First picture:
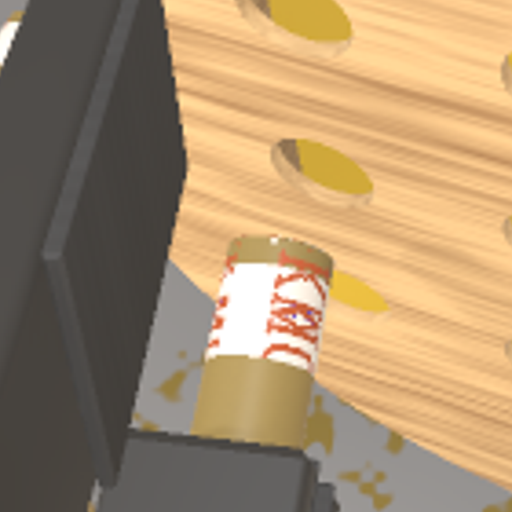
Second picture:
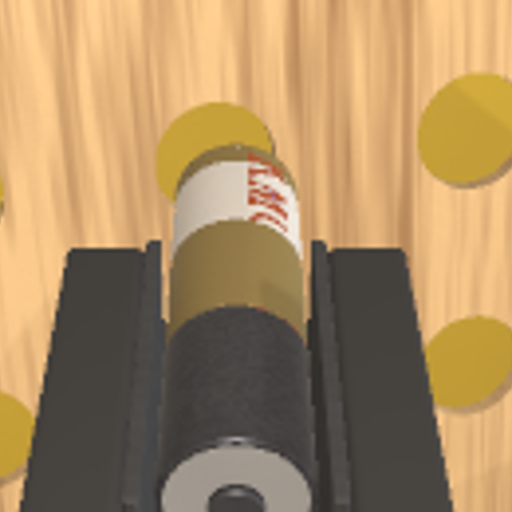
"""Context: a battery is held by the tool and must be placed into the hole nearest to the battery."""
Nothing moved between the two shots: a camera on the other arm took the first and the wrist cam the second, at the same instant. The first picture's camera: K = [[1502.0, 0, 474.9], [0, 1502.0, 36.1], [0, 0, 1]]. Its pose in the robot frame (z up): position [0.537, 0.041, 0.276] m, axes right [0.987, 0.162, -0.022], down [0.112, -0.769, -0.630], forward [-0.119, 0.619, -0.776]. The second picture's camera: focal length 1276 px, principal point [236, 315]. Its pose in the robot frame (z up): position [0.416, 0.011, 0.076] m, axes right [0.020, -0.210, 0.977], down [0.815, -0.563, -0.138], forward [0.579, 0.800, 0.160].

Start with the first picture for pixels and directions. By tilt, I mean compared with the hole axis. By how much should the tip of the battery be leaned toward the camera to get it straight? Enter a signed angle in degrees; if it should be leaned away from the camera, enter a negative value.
-7°
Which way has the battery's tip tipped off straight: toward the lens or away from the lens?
Toward the lens, by 7°.
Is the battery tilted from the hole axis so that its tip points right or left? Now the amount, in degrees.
Left, 16°
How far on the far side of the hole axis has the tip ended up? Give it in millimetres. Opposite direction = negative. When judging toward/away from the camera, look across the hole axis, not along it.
0.1
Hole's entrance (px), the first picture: [321, 174]
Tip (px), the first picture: [282, 252]
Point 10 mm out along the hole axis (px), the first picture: [291, 232]
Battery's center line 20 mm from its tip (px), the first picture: [254, 400]
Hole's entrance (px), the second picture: [216, 163]
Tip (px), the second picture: [236, 195]
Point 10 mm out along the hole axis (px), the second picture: [232, 187]
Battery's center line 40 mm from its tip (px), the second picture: [236, 424]
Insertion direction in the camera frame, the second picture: [-0.20, -0.40, 0.89]
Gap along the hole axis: 13.2 mm
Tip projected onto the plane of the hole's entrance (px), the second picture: [215, 163]
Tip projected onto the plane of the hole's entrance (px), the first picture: [321, 174]
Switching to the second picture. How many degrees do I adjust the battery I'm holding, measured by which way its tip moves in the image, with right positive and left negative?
-11°
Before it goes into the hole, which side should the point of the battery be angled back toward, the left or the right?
It should be angled back toward the left.
